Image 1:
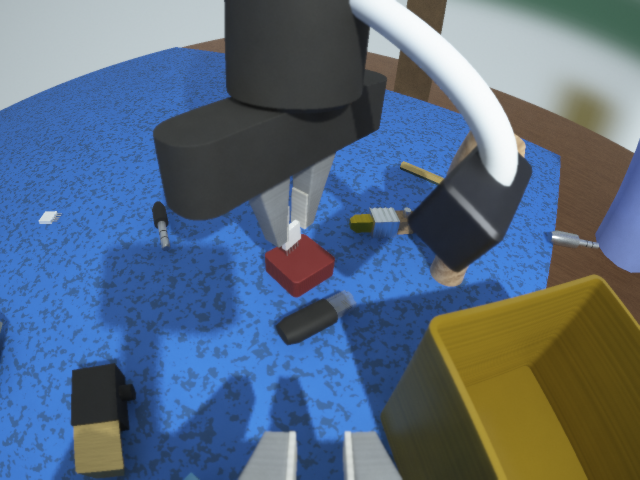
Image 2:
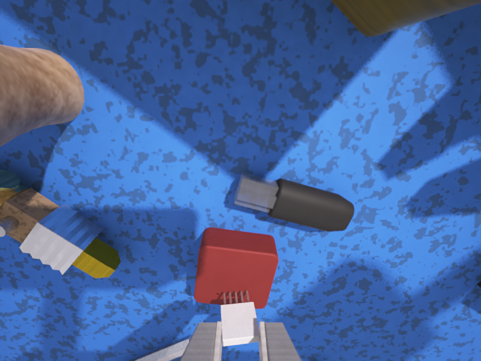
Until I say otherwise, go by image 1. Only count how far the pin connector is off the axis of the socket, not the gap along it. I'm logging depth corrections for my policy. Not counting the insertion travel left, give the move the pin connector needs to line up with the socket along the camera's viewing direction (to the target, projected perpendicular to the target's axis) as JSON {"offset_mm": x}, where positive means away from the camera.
{"offset_mm": 4.6}
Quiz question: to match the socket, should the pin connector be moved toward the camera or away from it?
Away from it
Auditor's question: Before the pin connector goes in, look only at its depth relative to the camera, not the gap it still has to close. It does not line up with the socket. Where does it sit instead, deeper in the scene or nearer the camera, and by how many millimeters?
Nearer the camera, 4.6 mm
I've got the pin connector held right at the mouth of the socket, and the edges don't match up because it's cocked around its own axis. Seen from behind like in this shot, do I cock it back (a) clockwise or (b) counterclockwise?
a
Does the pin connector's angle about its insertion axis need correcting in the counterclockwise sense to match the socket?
No.
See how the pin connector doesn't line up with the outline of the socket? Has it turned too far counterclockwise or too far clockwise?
counterclockwise
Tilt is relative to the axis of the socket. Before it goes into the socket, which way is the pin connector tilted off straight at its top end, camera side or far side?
Camera side
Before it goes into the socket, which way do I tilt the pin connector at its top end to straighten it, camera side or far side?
Far side
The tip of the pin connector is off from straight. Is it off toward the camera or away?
away
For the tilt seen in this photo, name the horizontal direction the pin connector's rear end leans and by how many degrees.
Left, 5°
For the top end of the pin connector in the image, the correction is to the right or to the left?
right
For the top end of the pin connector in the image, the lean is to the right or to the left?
left
